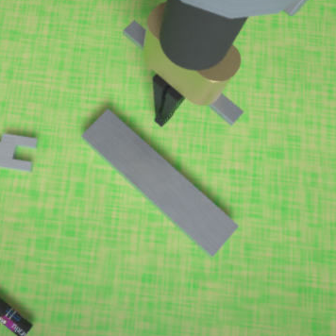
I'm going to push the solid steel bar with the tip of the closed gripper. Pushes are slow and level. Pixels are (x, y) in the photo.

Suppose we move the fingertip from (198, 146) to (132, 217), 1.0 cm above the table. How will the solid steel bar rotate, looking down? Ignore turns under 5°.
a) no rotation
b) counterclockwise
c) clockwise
c
